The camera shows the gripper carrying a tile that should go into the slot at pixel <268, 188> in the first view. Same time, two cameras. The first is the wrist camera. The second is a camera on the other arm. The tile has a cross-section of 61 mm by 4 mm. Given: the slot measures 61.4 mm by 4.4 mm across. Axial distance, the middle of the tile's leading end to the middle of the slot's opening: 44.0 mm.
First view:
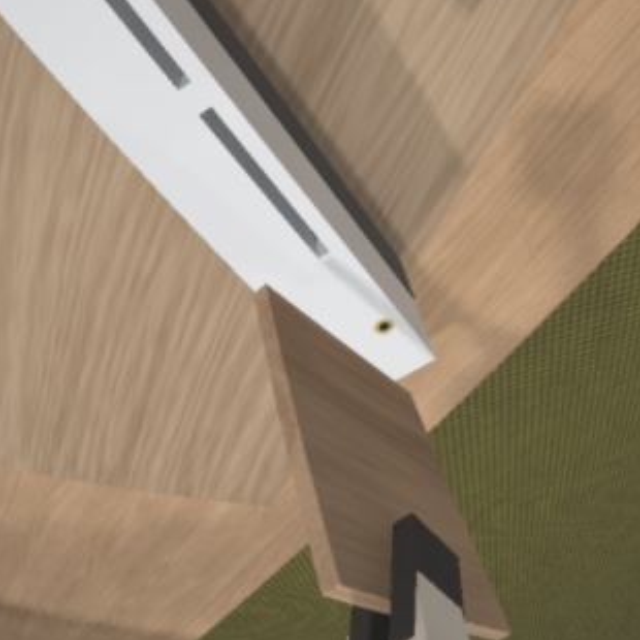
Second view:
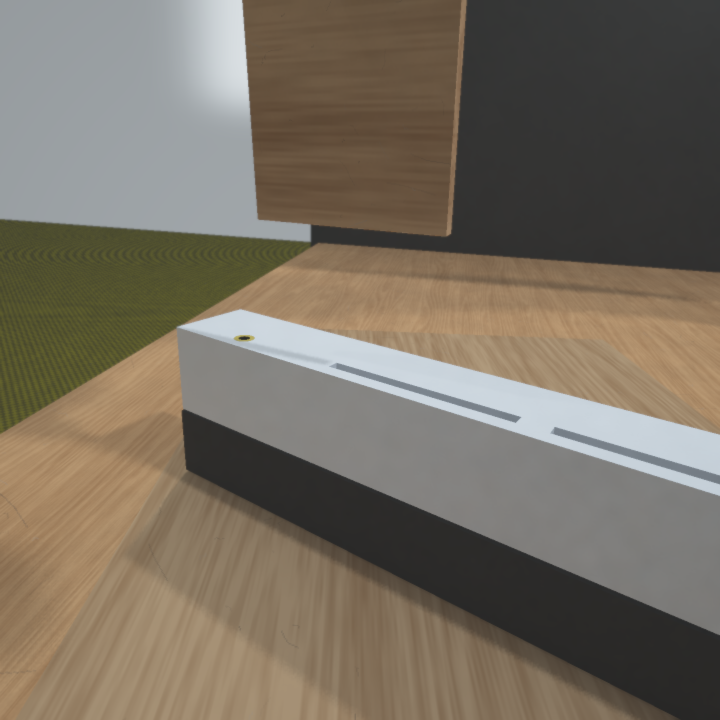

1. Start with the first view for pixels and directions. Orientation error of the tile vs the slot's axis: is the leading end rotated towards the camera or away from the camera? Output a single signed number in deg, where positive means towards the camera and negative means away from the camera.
-1

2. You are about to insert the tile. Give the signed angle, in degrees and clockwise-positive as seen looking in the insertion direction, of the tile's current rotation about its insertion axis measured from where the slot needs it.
-8°

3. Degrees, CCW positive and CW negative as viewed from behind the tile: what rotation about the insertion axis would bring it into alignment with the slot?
-8°

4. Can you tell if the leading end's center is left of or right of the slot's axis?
Right

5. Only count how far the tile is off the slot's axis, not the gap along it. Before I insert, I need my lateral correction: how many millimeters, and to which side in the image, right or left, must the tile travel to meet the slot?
11.0 mm, left

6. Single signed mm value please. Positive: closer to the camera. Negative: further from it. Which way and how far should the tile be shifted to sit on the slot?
24.7

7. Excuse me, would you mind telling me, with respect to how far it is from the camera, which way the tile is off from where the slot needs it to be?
Too far from the camera
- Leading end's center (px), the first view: x=339, y=348
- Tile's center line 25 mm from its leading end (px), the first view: x=363, y=419
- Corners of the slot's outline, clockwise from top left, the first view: x=198, y=115, x=211, y=106, x=330, y=251, x=318, y=258
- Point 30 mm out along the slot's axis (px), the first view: x=277, y=250
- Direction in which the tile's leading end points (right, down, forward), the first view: [-0.30, -0.61, 0.73]
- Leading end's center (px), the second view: x=347, y=226
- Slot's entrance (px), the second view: x=416, y=389
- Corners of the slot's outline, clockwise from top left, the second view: x=328, y=366, x=336, y=362, x=521, y=417, x=515, y=423
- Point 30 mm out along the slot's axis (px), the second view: x=425, y=289
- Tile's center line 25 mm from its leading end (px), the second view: x=347, y=133
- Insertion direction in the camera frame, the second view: [-0.04, 0.93, 0.36]
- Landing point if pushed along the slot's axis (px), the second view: x=342, y=367
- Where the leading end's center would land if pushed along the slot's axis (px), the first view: x=316, y=248

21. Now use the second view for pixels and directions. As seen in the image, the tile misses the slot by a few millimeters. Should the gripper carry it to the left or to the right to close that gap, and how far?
To the right, 23.0 mm
